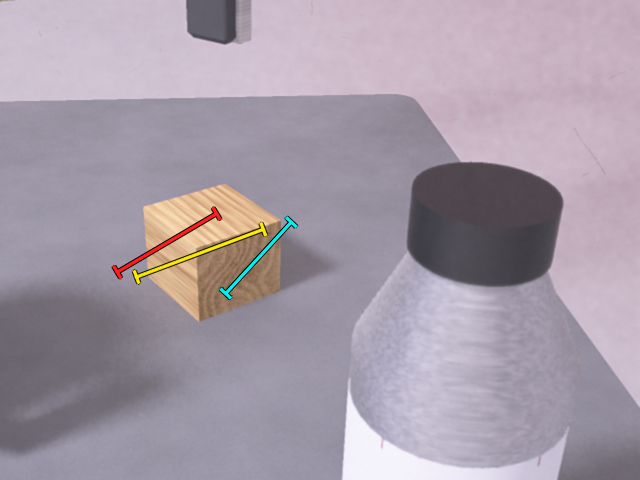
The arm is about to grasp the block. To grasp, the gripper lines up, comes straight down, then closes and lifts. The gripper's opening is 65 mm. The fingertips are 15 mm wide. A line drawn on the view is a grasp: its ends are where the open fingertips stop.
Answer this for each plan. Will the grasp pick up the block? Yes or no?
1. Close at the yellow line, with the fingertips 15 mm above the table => Yes
